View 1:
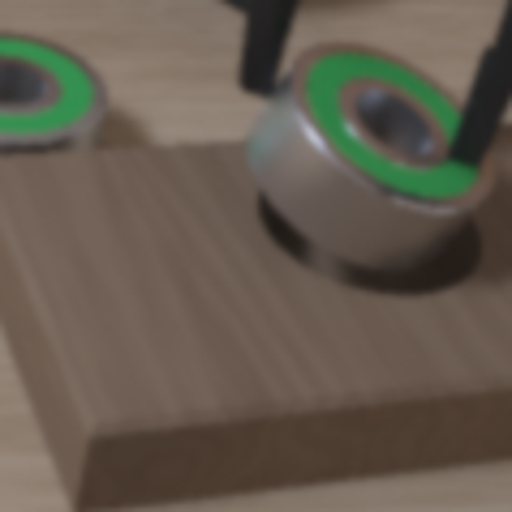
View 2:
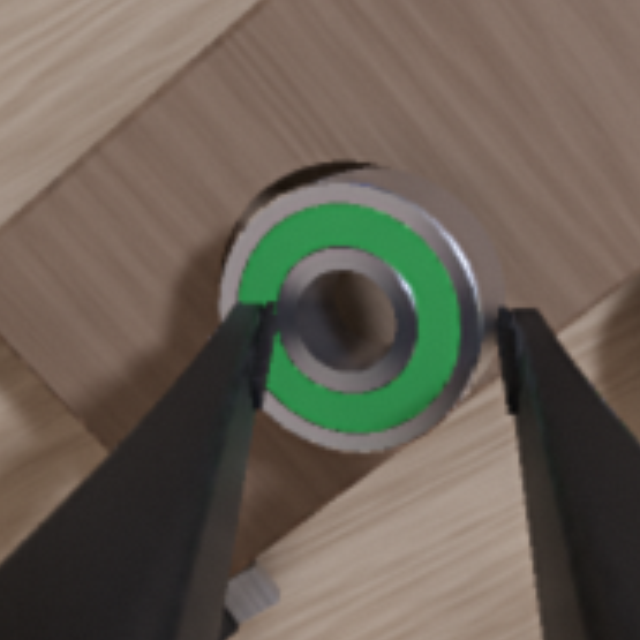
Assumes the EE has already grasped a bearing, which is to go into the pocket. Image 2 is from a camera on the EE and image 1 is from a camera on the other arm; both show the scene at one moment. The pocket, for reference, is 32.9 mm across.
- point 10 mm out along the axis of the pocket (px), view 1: [385, 166]

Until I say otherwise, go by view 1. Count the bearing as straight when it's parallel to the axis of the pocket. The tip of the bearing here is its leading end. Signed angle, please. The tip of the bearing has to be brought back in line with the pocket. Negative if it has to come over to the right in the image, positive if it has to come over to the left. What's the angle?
-17.4°

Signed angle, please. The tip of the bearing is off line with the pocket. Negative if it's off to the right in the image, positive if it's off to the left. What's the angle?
17.4°
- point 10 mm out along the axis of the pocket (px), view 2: [342, 307]

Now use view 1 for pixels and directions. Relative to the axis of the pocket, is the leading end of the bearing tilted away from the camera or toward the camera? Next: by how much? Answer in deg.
away, 3.3°
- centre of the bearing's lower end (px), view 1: [347, 182]
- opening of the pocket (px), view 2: [345, 287]
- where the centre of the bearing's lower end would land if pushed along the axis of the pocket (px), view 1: [338, 212]
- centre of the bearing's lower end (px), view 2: [380, 296]
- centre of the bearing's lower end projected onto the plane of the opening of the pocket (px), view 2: [380, 285]
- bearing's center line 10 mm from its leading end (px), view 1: [382, 136]
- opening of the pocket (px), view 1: [369, 221]
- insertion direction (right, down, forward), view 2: [0.00, -0.31, 0.95]
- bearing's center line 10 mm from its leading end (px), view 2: [353, 315]
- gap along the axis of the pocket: 5.5 mm
